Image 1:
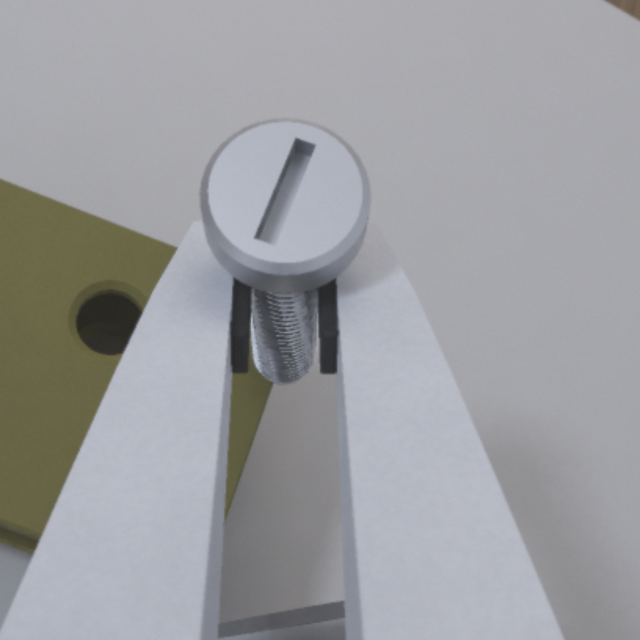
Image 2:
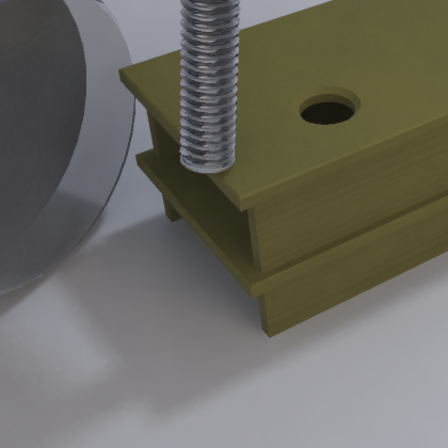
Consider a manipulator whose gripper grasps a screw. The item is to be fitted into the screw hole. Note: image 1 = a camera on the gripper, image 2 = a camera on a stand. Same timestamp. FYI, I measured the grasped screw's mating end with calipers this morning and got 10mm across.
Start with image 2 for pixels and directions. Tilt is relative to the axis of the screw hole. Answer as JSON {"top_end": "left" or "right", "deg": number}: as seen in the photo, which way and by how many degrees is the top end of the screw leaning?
{"top_end": "right", "deg": 7.6}
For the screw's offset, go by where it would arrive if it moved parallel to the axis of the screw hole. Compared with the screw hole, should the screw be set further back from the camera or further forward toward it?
Further back
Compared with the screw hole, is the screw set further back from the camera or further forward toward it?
Further forward
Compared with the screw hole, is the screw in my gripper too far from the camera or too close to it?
It's too close to the camera.
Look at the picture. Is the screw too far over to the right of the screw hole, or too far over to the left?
left
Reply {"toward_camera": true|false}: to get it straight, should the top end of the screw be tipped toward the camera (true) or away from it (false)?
{"toward_camera": true}
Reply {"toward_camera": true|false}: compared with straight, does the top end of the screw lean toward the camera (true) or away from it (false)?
{"toward_camera": false}
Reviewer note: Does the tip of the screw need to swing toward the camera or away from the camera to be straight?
The tip needs to swing 7.8° away from the camera.
